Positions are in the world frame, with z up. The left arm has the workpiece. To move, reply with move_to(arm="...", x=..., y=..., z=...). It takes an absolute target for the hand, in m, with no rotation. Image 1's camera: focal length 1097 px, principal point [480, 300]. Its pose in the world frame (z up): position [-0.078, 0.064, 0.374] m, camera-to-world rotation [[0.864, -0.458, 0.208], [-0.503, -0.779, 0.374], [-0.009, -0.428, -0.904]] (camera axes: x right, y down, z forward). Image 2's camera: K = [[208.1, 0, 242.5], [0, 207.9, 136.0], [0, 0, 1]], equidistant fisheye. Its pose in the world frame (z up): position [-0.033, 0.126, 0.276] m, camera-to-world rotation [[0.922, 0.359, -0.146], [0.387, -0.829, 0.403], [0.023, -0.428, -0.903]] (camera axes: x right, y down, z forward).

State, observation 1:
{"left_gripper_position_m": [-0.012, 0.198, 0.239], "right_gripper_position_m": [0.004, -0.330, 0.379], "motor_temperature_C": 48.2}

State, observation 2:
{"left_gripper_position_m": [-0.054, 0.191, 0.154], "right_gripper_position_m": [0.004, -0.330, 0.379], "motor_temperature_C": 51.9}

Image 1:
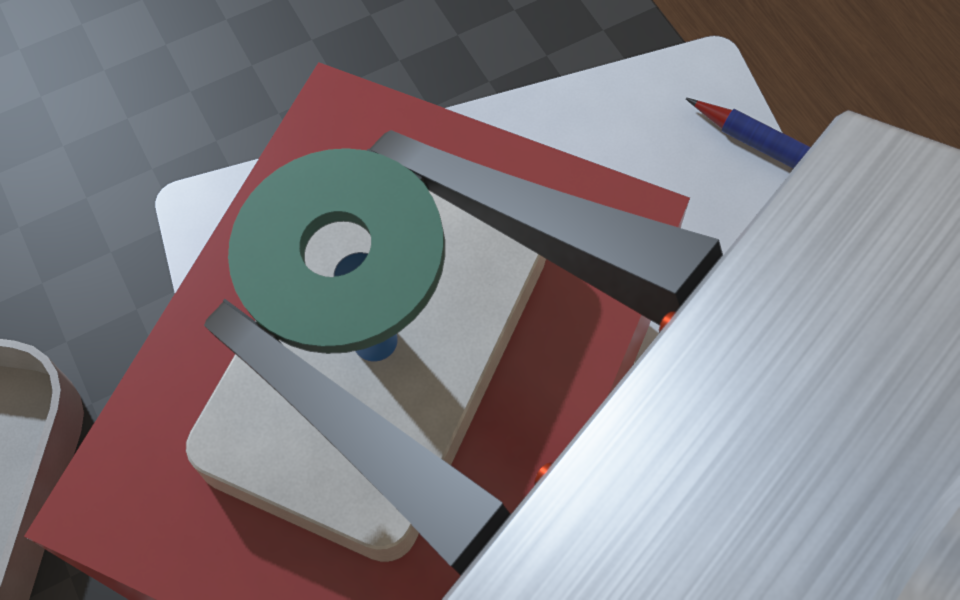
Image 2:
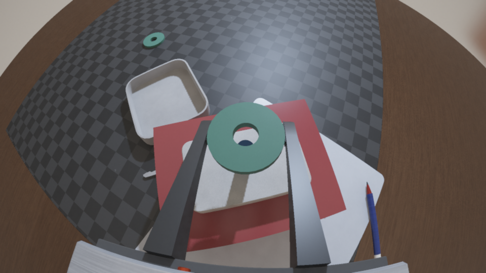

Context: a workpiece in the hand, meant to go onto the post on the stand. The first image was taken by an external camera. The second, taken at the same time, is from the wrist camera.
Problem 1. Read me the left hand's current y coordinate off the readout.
0.191
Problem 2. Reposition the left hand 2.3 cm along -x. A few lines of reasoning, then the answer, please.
Now at [-0.054, 0.191, 0.154]
Move by [-0.023, 0.000, 0.000]
x: -0.054 - 0.023 = -0.077
y: 0.191 + 0.000 = 0.191
z: 0.154 + 0.000 = 0.154
Answer: move_to(arm="left", x=-0.077, y=0.191, z=0.154)
